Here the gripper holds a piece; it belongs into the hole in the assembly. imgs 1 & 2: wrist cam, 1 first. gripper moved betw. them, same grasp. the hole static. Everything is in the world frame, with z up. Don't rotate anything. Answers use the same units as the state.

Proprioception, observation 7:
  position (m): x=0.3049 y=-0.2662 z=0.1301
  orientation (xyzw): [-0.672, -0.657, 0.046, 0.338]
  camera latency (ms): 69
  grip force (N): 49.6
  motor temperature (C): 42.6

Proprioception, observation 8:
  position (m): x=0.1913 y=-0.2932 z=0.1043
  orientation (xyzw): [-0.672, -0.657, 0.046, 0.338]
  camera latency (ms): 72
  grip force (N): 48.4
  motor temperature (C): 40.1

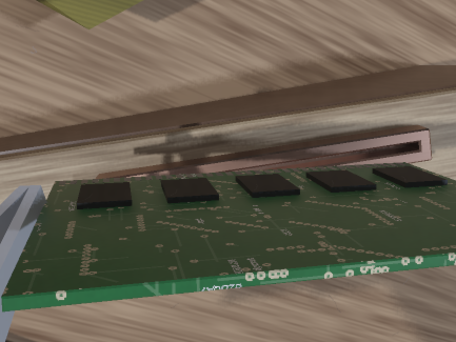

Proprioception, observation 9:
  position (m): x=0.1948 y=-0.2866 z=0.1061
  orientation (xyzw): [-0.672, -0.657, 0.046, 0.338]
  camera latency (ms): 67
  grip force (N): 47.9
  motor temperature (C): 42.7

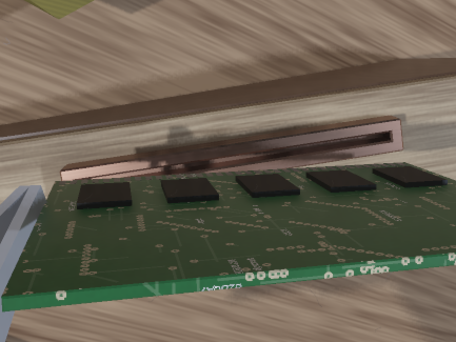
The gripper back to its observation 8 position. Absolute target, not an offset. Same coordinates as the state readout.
x=0.1913 y=-0.2932 z=0.1043

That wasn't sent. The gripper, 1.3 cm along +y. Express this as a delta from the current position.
x=0.0000 y=0.0130 z=0.0000
